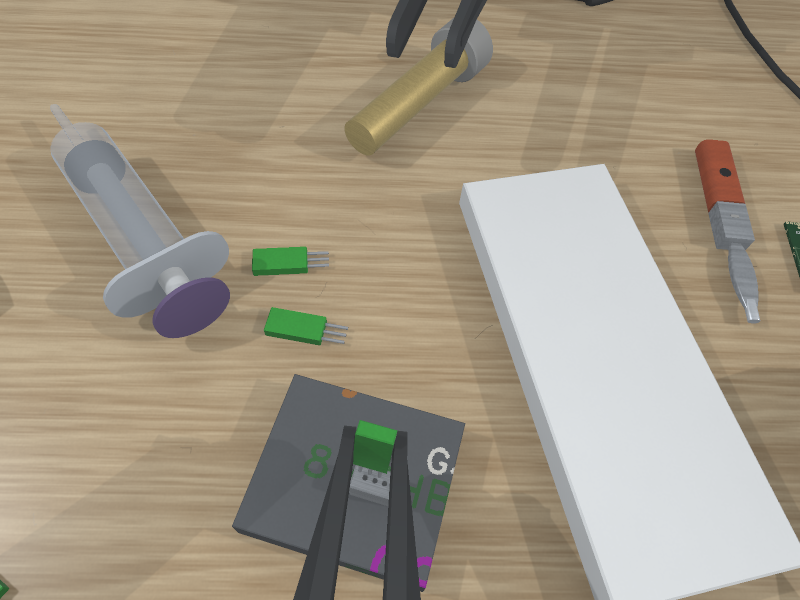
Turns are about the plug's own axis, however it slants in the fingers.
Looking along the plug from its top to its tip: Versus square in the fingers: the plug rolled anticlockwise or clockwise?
clockwise
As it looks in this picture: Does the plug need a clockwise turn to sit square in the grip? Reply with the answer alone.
no
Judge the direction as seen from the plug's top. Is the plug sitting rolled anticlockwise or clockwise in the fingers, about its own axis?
clockwise
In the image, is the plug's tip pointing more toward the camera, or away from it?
away
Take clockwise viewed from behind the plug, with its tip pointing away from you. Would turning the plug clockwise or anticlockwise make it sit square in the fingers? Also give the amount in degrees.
anticlockwise, 10°
